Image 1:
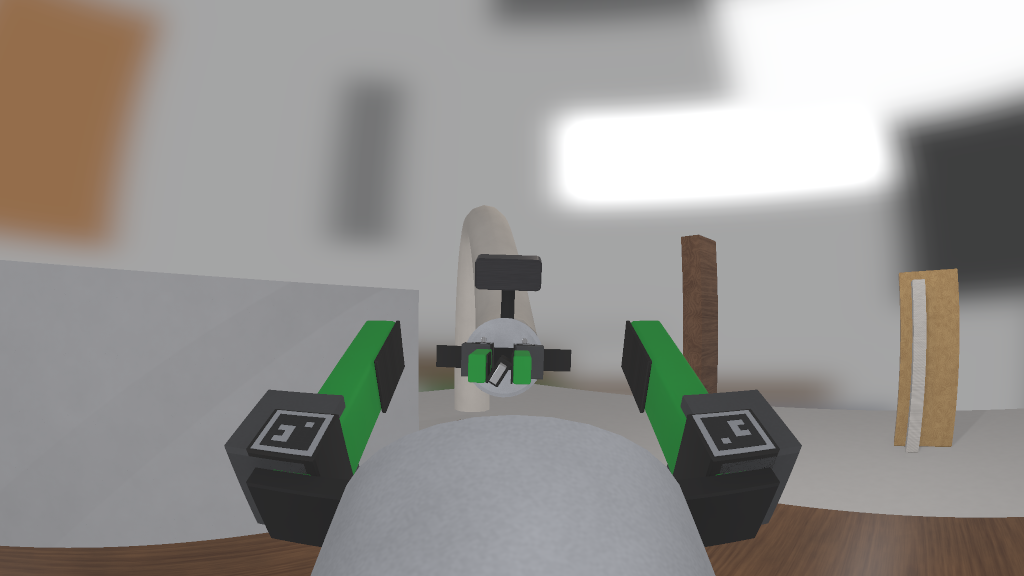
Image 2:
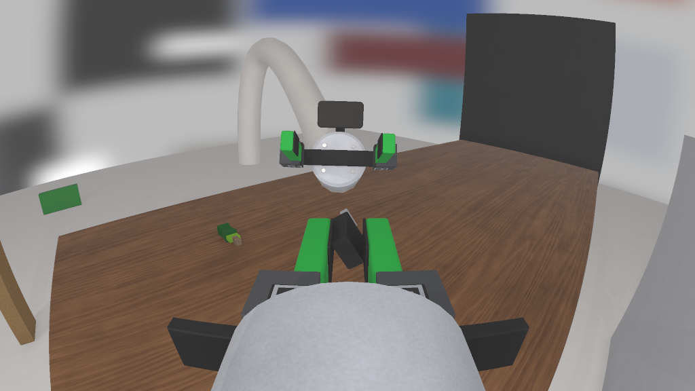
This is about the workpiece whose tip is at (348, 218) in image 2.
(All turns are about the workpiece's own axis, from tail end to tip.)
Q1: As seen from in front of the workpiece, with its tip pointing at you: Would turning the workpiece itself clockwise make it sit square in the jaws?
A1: no
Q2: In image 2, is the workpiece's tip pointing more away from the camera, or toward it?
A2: away
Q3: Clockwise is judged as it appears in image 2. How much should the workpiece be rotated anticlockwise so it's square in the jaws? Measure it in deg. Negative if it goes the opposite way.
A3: -30
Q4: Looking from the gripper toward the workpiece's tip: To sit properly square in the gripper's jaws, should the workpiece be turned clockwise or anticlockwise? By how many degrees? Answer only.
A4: 30° clockwise
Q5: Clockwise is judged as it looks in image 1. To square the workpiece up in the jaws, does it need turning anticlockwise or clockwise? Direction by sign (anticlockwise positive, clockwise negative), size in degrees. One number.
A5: 30
